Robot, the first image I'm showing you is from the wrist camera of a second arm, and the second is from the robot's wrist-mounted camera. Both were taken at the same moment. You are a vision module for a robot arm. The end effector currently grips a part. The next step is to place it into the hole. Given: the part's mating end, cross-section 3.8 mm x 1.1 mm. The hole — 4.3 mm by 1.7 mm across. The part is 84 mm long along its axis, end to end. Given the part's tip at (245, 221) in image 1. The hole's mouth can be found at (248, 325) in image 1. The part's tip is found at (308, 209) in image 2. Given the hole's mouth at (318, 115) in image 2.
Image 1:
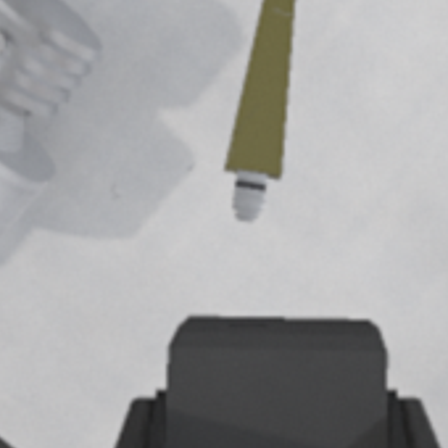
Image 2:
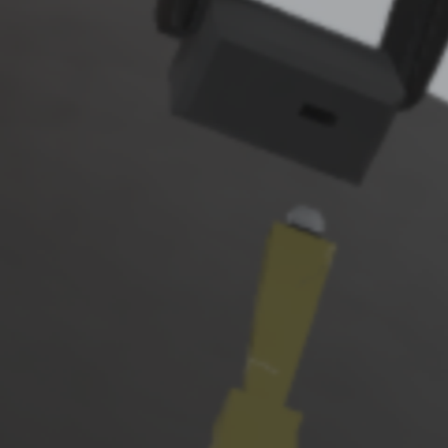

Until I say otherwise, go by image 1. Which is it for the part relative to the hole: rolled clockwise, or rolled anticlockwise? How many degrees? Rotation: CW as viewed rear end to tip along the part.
Hard to tell from this view: somewhere between 18° clockwise and 10° anticlockwise. I'd look again from closer, or from another side.
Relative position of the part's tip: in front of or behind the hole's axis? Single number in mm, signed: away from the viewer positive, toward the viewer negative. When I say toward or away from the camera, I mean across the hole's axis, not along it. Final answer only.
+7
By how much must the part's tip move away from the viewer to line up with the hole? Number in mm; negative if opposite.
-7
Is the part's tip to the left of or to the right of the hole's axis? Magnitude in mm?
1 mm left
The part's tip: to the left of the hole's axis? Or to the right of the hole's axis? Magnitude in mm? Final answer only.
1 mm left
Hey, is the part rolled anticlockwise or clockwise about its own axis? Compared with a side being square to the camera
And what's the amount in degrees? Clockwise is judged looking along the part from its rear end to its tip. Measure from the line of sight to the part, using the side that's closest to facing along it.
Can't tell exactly from this view: probably between 5° clockwise and 34° anticlockwise. A closer look or another angle would help.
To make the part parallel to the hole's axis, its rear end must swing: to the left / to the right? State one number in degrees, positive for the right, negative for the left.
-8
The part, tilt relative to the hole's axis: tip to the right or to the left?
left
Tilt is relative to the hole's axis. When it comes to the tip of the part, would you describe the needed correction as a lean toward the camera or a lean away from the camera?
Away
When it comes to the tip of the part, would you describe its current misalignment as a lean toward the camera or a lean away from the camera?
Toward
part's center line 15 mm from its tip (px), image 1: (263, 101)
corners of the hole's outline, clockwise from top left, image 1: (229, 323), (267, 324), (267, 327), (228, 326)
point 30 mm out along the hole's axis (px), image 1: (252, 59)
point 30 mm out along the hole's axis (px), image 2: (349, 228)
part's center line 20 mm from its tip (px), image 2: (279, 330)
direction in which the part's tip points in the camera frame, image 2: [0.20, -0.57, 0.80]
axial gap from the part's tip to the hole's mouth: 11 mm
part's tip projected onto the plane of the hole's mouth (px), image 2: (299, 170)
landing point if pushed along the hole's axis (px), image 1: (243, 313)
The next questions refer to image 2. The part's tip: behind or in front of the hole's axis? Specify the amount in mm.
6 mm behind
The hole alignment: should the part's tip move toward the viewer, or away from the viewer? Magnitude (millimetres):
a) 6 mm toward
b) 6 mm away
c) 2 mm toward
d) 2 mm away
a
